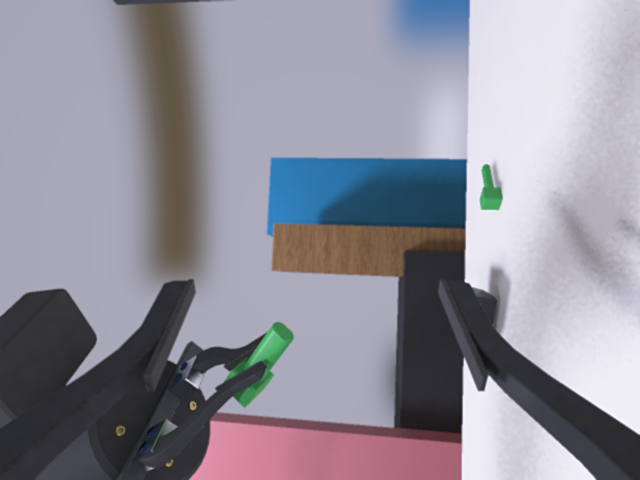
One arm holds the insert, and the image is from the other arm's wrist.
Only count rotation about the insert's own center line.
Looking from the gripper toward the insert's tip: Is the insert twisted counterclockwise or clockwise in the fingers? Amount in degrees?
counterclockwise, 24.5°
